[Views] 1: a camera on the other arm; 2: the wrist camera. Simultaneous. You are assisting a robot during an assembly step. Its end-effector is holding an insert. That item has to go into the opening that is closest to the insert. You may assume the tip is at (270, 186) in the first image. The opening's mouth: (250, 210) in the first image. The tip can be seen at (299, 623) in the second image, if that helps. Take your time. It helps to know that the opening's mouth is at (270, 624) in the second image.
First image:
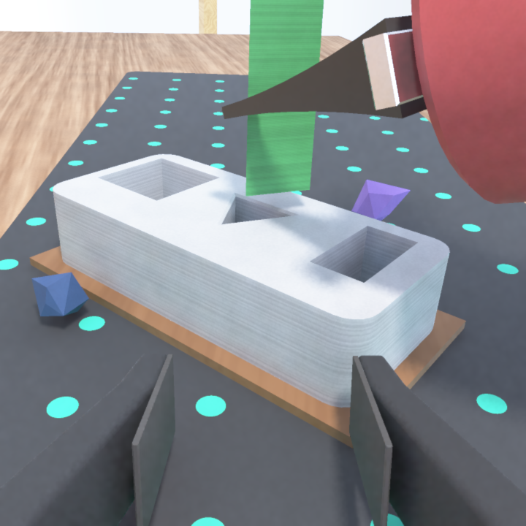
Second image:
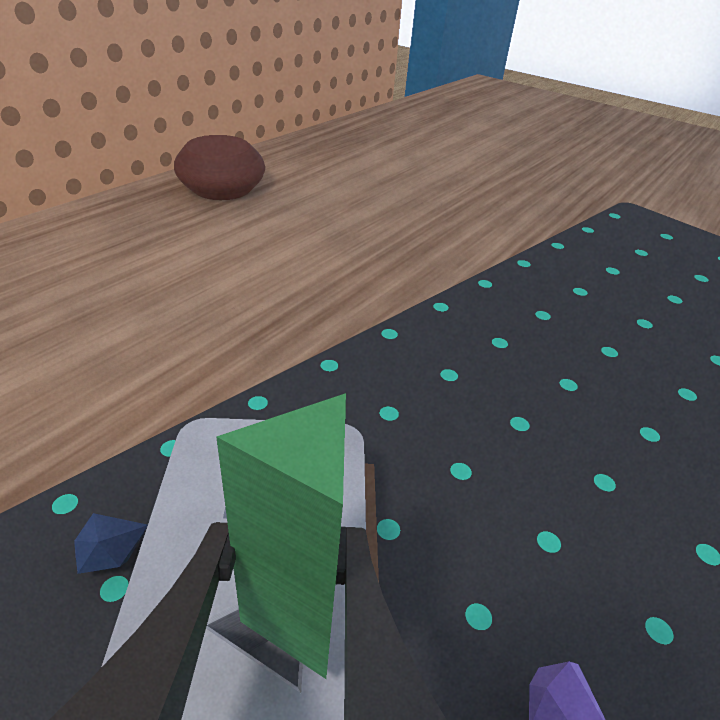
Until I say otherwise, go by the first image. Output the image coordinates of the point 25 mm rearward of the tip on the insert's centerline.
(273, 121)
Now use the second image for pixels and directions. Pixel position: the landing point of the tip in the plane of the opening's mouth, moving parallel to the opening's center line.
(299, 637)
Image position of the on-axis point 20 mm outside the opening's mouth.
(266, 588)
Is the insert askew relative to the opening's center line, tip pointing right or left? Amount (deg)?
0.7 deg left
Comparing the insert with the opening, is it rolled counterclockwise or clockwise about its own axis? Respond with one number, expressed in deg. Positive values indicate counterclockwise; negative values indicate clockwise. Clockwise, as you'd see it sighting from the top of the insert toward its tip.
-0.6
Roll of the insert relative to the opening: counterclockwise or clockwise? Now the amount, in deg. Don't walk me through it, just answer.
0.6 deg clockwise
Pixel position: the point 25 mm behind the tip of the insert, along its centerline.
(300, 572)
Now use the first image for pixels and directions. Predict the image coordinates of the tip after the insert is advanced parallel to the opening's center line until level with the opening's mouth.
(269, 206)
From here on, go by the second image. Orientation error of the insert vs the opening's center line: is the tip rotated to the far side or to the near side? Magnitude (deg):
0.9 deg to the near side
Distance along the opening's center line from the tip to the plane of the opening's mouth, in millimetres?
8 mm
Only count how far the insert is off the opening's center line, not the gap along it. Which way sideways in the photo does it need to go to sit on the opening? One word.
left
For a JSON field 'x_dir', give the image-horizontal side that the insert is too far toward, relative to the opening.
right
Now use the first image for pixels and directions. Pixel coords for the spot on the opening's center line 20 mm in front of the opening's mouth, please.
(252, 160)
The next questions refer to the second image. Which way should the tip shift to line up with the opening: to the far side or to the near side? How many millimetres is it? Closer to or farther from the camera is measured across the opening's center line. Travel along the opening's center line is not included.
4 mm to the far side
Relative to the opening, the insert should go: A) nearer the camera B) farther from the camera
B
